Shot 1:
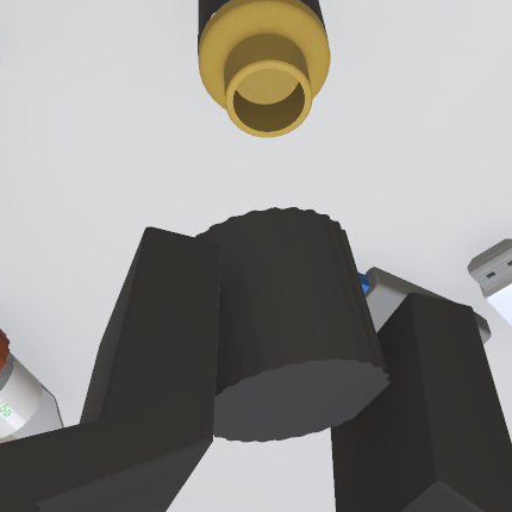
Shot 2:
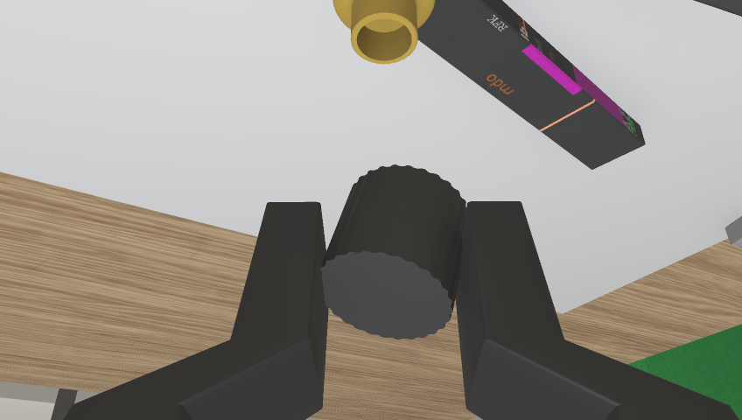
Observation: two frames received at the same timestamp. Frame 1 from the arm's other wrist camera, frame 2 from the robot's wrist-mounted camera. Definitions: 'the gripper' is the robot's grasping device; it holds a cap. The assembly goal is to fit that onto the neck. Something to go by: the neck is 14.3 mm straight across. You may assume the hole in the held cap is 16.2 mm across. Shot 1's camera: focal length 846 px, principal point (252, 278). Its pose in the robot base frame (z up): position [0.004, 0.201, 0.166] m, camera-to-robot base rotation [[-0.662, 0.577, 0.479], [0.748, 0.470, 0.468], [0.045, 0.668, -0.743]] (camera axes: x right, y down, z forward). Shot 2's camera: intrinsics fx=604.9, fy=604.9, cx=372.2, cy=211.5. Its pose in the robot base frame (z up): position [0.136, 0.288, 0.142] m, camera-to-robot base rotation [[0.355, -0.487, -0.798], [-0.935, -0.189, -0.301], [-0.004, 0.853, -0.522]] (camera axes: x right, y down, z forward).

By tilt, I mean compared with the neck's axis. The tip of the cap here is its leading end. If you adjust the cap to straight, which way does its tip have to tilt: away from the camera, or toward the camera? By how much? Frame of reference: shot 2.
Toward the camera, 13 degrees
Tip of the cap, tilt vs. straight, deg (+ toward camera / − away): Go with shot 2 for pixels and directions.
-13°
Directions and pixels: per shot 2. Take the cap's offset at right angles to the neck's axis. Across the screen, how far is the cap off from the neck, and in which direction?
4 mm to the right
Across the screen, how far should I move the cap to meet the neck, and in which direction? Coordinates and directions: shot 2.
4 mm to the left
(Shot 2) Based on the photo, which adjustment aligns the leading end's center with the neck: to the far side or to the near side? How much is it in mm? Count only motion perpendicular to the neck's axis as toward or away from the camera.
1 mm to the near side
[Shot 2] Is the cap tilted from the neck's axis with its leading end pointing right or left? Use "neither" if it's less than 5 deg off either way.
right
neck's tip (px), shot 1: (269, 101)
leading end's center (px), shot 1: (261, 260)
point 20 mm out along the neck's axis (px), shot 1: (277, 171)
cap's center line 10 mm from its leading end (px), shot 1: (278, 331)
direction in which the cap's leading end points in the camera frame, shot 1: [-0.19, -0.84, 0.51]
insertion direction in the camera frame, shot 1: [-0.05, -0.67, 0.74]
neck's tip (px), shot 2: (384, 40)
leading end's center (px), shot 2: (408, 212)
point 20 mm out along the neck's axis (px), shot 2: (384, 112)
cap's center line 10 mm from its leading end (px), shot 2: (396, 253)
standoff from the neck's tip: 42 mm
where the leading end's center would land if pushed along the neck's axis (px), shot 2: (402, 43)
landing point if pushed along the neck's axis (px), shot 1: (247, 89)
